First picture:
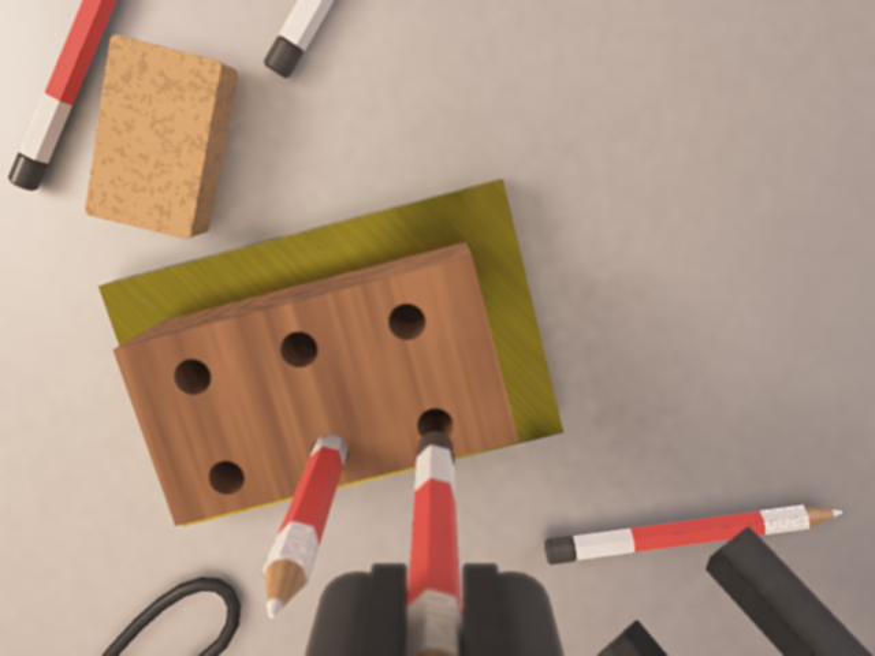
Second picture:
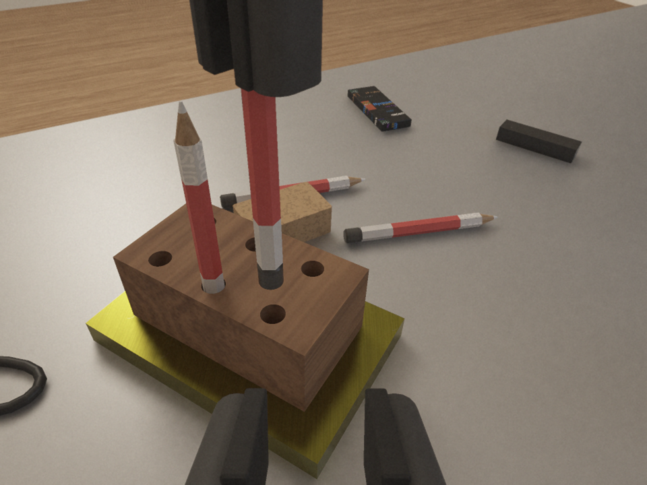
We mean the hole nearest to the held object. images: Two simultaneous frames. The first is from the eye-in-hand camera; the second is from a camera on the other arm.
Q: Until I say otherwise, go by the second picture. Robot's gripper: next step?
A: It's lined up and straight, so guide it straight in.
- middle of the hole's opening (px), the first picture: (435, 425)
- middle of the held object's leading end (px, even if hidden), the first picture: (435, 447)
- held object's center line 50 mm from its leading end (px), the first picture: (434, 540)
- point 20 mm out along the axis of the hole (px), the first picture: (435, 451)
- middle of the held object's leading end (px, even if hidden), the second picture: (271, 282)
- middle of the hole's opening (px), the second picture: (272, 314)
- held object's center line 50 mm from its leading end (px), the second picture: (263, 165)
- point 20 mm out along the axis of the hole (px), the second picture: (270, 278)
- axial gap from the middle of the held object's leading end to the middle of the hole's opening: 17.5 mm
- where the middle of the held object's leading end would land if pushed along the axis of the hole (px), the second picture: (273, 313)
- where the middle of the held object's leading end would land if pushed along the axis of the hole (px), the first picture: (435, 424)
